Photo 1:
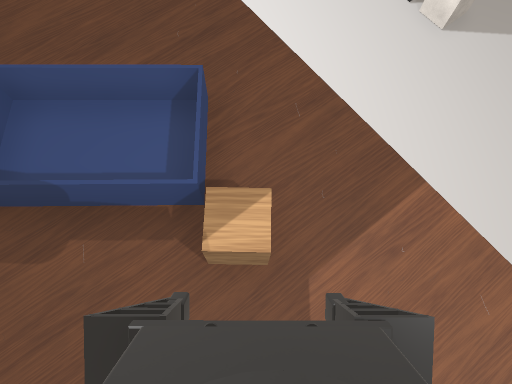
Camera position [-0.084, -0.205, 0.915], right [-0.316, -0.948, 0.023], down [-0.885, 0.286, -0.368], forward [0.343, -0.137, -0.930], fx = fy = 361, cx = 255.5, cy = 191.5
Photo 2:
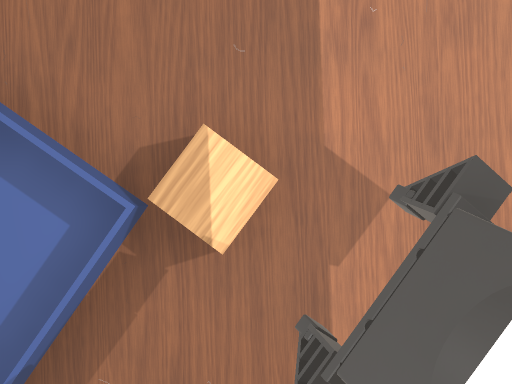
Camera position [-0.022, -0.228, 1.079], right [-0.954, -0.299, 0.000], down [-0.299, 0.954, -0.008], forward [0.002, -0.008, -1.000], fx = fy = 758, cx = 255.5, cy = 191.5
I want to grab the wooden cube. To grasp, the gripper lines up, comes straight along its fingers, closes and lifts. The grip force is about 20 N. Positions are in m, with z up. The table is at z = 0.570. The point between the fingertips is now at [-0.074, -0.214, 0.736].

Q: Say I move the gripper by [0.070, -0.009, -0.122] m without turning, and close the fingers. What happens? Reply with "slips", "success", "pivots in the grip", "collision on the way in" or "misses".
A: success
